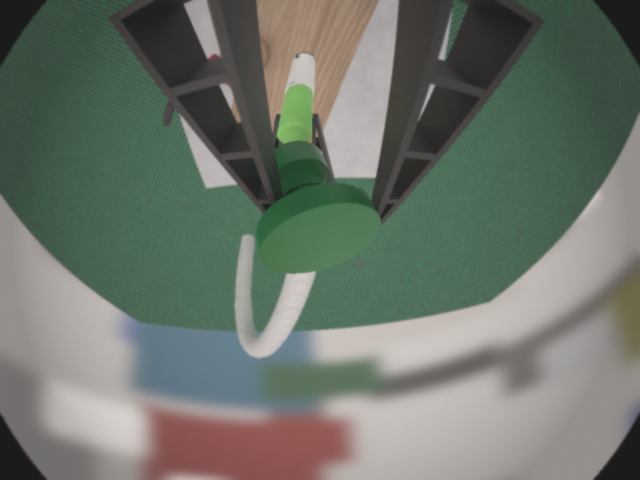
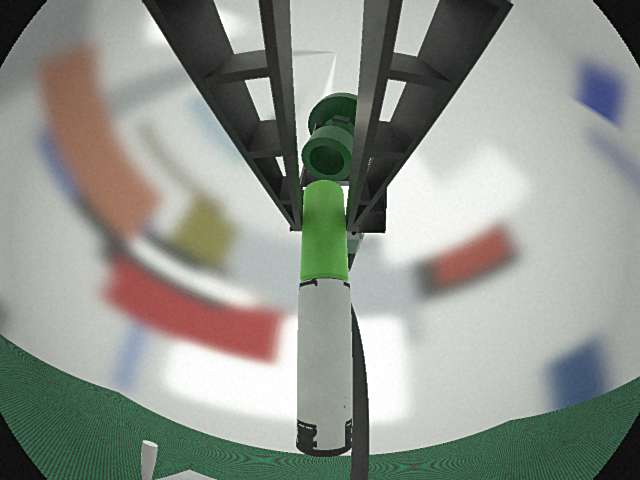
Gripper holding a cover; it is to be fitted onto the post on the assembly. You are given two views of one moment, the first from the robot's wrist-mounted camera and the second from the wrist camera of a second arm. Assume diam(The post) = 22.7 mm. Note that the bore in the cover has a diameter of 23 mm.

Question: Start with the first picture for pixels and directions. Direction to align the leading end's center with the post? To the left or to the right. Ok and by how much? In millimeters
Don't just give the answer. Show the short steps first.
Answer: Leading end at (294, 164), post at (294, 136)
Gap along the axis ≈ 23.5 mm
Pushed straight on, it lands at (297, 138)
Its miss has a component of 3.1 px to the right
Scale that way ≈ 1.52 px/mm
Offset = 3.1 / 1.52 = 2.0 mm
So: left, 2.0 mm

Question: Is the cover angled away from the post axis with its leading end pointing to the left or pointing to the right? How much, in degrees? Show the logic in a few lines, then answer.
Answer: Leading end at (294, 164)
50 mm back along its center line: (317, 232)
If it were straight, that would be at (288, 242)
The difference has a component of 27.3 px to the right
At about 2.1 px/mm, that's 27.3 / 2.1 = 13.0 mm
Its rear end leans asin(13.0 / 50) = 15° that way, so its leading end points to the left
So: left, 15°

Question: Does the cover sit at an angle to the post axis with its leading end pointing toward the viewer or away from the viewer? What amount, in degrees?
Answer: away, 10°
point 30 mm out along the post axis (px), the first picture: (290, 170)
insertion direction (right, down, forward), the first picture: [0.00, -0.92, 0.38]
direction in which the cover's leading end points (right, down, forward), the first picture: [-0.28, -0.83, 0.48]
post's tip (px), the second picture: (323, 190)
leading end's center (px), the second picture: (326, 160)
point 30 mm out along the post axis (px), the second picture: (323, 156)
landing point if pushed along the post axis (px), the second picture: (327, 189)

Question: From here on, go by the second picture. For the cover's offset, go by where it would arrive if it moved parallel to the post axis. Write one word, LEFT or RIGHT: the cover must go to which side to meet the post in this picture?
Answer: LEFT

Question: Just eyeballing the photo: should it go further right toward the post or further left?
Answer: It should go further left.
